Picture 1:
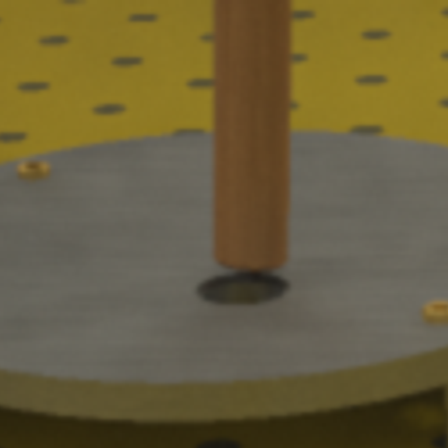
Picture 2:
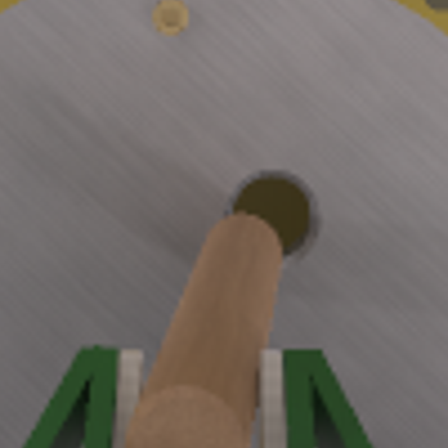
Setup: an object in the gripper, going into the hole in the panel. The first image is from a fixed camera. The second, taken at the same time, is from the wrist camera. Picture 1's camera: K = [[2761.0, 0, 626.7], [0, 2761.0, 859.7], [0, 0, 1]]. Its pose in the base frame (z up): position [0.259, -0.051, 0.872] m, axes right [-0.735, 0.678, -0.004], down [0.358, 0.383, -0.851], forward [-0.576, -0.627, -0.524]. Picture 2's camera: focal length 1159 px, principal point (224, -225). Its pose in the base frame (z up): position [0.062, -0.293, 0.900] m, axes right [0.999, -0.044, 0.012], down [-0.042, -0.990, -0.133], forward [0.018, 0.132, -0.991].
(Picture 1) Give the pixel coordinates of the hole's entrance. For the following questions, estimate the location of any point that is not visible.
(242, 288)

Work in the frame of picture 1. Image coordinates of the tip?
(250, 262)

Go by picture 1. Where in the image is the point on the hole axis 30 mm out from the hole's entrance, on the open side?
(223, 48)

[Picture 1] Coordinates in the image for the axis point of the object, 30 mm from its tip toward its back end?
(253, 20)

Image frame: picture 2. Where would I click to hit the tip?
(243, 252)

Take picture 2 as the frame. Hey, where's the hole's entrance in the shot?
(272, 219)

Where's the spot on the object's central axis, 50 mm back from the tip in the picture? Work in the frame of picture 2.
(189, 438)

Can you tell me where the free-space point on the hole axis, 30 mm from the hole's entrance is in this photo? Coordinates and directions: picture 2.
(289, 295)

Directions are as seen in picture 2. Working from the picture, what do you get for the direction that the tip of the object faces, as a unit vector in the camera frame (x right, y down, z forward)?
[0.10, 0.11, 0.99]

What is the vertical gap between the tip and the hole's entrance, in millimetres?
1.6 mm

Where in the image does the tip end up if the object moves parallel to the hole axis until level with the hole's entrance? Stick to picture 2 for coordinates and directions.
(242, 249)

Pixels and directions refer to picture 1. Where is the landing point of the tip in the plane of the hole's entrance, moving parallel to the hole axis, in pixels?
(251, 274)

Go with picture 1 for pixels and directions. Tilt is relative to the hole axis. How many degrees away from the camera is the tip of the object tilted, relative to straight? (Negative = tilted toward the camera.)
-4°

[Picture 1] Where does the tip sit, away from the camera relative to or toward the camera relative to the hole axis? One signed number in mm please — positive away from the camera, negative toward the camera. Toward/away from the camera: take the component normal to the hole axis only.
4.9

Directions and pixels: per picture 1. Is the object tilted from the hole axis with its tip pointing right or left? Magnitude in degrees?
Left, 5°

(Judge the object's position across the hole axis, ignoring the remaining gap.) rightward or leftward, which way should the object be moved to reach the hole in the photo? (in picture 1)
leftward

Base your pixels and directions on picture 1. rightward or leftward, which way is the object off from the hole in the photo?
rightward

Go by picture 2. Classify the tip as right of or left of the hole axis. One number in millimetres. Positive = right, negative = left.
-3.7

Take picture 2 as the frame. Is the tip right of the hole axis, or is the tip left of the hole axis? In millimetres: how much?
Left, 3.7 mm
